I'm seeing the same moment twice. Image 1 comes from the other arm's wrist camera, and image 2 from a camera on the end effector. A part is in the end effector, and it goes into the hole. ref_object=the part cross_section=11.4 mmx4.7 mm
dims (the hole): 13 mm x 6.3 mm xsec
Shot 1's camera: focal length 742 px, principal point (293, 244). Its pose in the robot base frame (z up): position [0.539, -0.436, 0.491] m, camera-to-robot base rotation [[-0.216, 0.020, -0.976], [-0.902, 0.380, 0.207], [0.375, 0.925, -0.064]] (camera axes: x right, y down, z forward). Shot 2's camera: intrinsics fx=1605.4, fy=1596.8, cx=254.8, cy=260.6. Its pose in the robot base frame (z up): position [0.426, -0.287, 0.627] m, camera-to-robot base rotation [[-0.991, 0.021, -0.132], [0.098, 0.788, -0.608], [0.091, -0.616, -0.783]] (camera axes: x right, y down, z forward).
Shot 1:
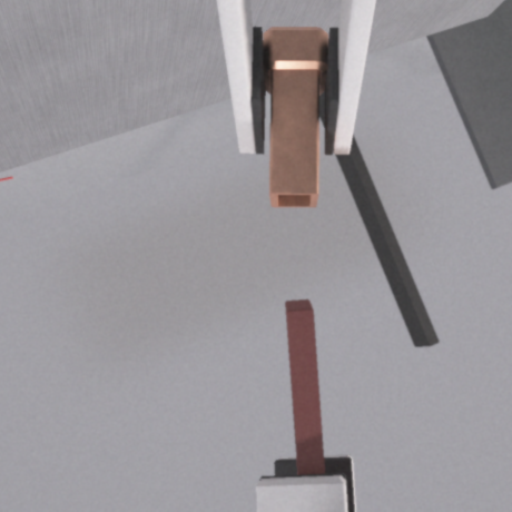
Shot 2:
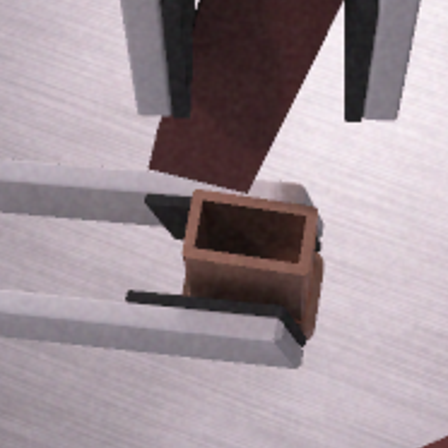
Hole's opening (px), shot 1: (293, 200)
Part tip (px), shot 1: (298, 304)
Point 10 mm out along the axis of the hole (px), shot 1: (293, 253)
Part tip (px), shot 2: (201, 163)
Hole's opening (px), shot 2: (250, 231)
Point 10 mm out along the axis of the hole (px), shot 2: (249, 206)
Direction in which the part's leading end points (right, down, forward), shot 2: [-0.18, 0.32, 0.93]
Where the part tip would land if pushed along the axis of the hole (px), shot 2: (208, 217)
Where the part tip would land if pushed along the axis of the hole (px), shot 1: (299, 195)

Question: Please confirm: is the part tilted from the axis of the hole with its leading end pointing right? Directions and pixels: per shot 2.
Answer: No

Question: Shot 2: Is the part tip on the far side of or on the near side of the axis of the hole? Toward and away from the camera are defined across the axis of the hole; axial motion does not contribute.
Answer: Far side

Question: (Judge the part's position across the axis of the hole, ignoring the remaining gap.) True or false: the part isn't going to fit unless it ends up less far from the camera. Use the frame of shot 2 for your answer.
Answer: True

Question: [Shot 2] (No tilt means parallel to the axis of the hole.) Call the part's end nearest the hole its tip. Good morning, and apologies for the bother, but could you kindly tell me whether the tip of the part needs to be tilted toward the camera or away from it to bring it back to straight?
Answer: Away

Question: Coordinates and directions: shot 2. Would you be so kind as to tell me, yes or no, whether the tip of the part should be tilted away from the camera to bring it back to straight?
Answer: Yes

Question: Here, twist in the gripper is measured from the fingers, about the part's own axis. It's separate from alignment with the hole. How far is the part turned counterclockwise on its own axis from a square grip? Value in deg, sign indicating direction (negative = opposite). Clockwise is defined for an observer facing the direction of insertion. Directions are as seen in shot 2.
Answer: -10

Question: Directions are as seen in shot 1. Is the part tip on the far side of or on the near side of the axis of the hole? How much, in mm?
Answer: 5.4 mm to the near side
